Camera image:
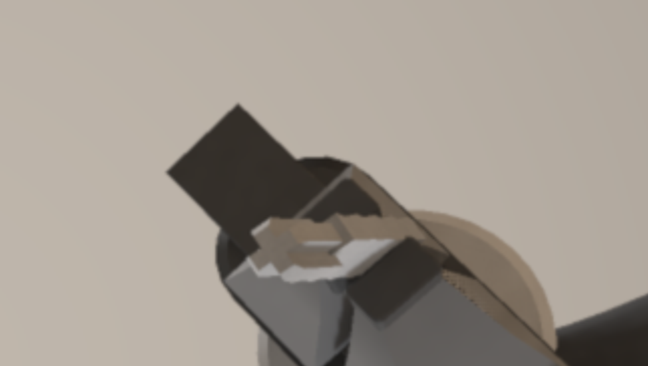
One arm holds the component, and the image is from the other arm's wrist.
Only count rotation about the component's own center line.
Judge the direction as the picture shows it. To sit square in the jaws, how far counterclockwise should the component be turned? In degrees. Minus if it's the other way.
10
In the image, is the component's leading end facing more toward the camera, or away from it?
toward
